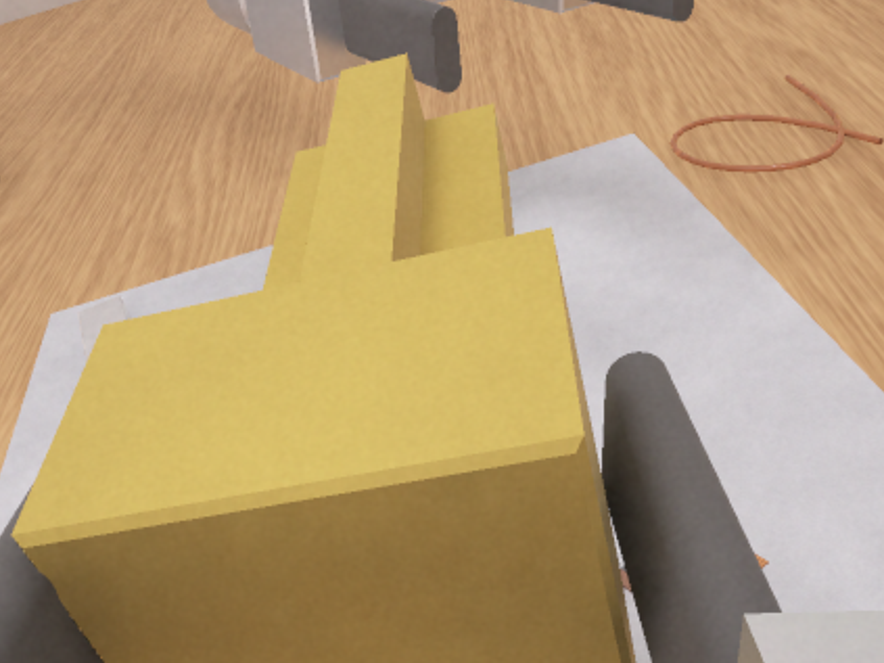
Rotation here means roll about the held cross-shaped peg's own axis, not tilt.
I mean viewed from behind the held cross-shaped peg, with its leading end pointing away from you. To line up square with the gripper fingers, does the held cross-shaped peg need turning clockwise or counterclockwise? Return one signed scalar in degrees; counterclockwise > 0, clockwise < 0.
-12

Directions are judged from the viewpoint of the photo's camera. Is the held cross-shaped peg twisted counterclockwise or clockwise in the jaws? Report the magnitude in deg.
counterclockwise, 12°

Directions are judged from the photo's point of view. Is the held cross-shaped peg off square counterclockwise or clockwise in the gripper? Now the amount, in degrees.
counterclockwise, 12°

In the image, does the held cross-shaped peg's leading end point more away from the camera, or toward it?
away
